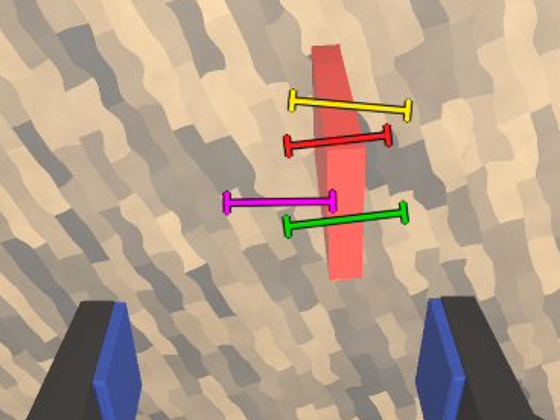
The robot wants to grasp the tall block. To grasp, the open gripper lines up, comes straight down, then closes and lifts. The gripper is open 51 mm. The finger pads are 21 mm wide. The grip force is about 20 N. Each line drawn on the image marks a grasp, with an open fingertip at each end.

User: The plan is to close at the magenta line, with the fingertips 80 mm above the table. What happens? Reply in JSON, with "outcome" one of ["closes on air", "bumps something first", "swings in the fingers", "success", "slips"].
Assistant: {"outcome": "bumps something first"}
